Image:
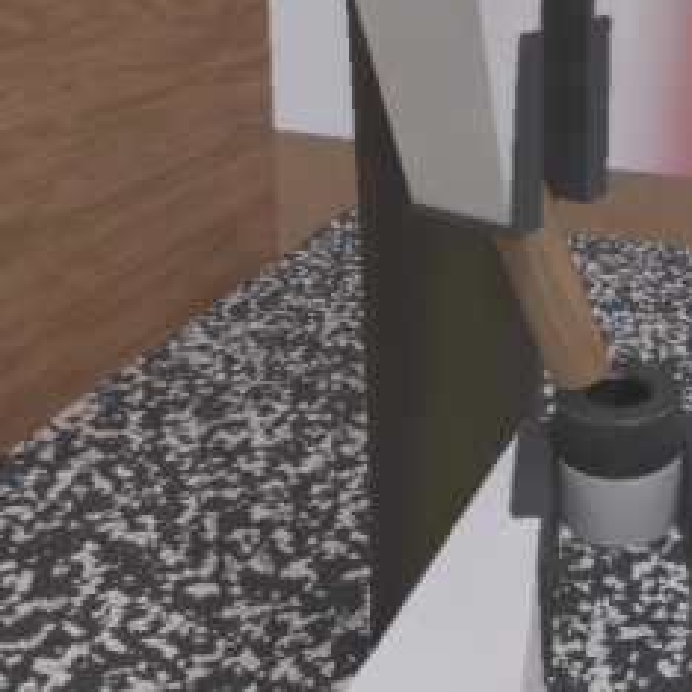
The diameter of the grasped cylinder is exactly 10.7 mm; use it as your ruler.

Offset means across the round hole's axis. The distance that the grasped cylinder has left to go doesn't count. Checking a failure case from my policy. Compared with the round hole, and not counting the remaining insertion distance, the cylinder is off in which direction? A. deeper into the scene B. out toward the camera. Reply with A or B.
A
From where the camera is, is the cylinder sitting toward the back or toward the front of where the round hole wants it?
back
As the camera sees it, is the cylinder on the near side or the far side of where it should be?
the far side
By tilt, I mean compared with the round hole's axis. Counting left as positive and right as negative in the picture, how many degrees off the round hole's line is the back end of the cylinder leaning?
17°
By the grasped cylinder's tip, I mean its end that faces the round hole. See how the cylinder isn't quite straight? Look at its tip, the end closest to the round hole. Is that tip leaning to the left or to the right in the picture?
Right
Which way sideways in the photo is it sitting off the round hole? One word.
left
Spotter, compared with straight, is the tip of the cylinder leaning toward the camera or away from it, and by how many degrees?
Away from the camera, 5°
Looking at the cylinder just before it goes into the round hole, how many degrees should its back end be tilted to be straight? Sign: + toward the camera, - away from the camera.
-5°
